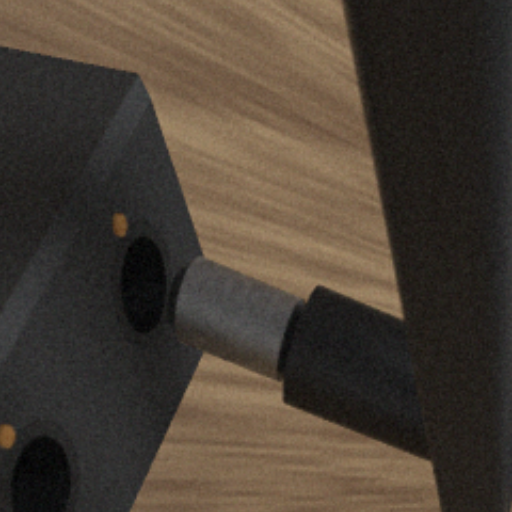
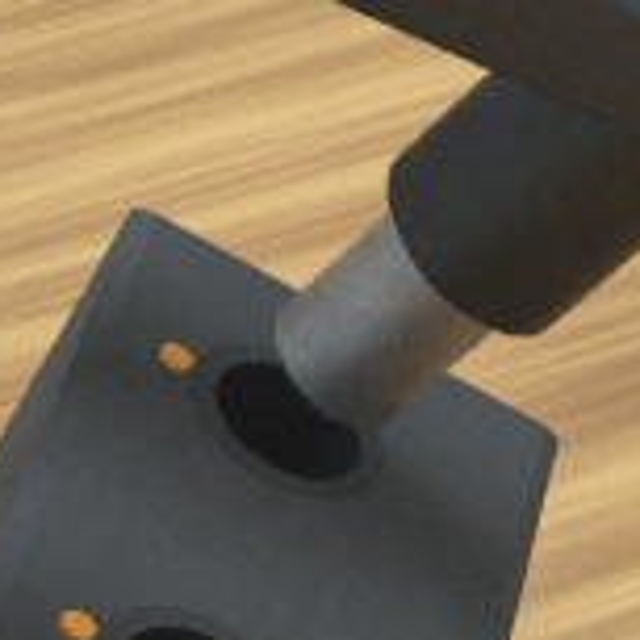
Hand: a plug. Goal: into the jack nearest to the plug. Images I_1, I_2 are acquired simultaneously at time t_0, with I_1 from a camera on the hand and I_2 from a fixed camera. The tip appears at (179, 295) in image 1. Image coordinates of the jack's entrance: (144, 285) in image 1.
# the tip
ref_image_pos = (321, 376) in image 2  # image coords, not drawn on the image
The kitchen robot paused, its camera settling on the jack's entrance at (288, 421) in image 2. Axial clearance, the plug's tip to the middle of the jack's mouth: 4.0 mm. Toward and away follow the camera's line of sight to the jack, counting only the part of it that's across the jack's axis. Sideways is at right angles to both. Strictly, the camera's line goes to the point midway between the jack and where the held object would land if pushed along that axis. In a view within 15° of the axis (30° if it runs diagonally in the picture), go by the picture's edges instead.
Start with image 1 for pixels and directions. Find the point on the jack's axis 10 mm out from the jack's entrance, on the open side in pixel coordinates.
(231, 304)
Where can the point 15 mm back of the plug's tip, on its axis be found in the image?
(311, 349)
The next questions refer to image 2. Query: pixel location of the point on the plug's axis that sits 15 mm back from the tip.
(485, 231)
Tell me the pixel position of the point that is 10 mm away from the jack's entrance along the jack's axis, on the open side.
(363, 302)
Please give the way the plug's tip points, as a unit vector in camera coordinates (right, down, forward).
[-0.67, 0.47, 0.58]
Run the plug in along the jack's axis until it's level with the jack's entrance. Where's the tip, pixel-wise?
(292, 423)
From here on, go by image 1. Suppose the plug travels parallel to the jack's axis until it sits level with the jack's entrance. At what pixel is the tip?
(144, 287)
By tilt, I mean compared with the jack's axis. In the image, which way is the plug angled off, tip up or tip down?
Tip up
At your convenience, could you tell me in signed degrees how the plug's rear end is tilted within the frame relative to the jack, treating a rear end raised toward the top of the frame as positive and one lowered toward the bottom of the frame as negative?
-10°
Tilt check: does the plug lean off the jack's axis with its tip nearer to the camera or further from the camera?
Nearer
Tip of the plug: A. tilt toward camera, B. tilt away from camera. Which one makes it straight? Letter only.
B
